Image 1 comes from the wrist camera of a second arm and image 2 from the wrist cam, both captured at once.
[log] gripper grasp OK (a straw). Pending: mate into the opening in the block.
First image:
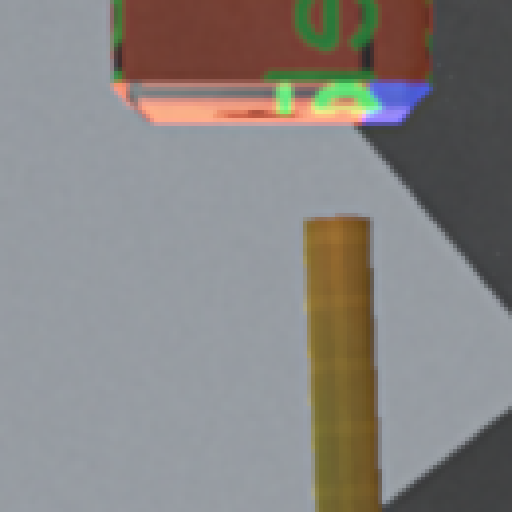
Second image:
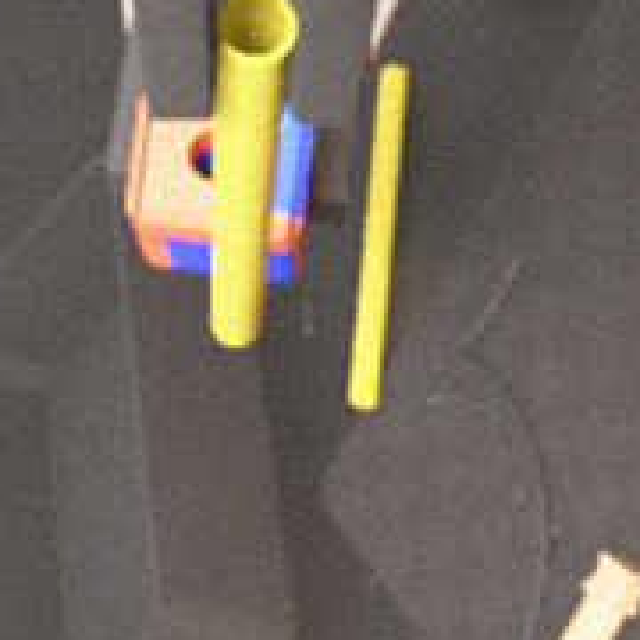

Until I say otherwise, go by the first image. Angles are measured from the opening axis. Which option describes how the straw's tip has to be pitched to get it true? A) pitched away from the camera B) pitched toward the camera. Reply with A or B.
B
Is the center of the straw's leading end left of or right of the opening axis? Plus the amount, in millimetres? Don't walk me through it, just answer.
7.6 mm right
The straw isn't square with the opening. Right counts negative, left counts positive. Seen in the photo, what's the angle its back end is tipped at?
-2°
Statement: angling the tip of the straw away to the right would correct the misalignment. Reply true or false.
true
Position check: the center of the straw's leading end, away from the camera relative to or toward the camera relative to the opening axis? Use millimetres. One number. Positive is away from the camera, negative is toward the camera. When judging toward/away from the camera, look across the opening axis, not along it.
27.2
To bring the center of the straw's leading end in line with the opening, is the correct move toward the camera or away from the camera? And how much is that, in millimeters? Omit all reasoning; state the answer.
27.2 mm toward
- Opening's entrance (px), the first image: (259, 114)
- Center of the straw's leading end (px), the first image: (336, 219)
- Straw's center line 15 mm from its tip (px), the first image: (342, 360)
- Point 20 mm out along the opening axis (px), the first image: (260, 336)
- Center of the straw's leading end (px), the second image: (237, 321)
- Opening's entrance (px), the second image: (212, 155)
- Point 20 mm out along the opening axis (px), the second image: (206, 115)
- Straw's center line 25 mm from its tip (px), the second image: (240, 272)
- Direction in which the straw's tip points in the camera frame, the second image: [-0.06, 0.04, 1.00]
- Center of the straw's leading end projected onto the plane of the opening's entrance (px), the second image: (239, 332)
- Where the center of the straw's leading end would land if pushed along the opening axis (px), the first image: (336, 135)
